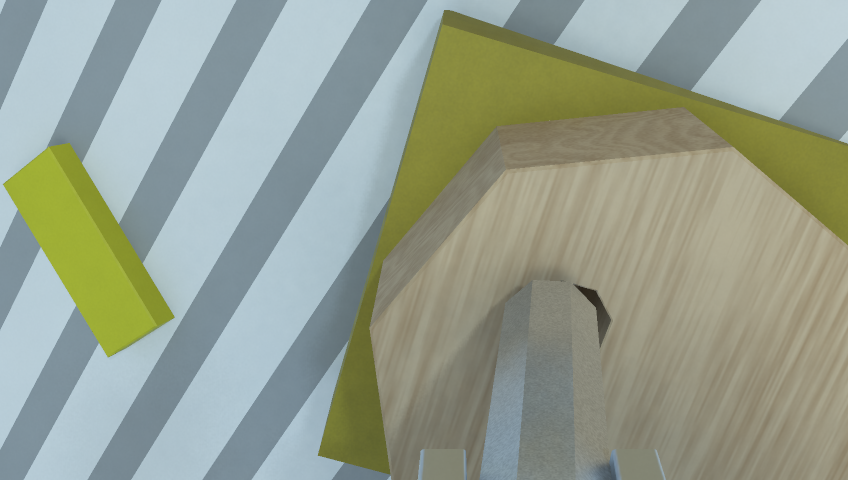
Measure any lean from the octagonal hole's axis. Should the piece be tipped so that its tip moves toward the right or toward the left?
Its tip should move toward the left.
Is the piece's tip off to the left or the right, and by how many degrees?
The right, 6°
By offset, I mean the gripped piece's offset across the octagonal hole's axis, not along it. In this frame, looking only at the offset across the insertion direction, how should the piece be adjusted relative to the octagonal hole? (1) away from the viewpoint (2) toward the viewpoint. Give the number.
1
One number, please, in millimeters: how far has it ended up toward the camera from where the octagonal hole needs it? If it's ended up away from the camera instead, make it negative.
+6 mm
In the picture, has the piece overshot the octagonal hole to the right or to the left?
It has overshot to the left.
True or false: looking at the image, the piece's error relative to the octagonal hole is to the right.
False
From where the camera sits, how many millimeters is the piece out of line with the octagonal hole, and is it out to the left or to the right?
3 mm, to the left
